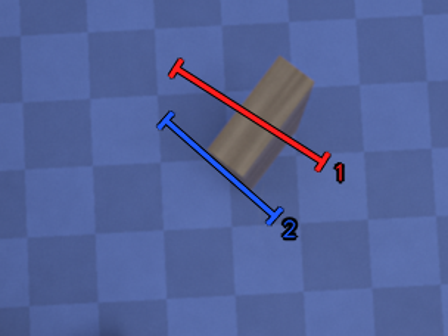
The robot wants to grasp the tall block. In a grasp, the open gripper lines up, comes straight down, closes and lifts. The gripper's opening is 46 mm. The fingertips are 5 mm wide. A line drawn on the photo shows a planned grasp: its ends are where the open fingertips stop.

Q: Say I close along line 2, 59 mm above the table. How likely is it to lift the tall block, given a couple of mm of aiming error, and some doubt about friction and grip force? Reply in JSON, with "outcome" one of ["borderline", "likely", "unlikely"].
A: {"outcome": "likely"}
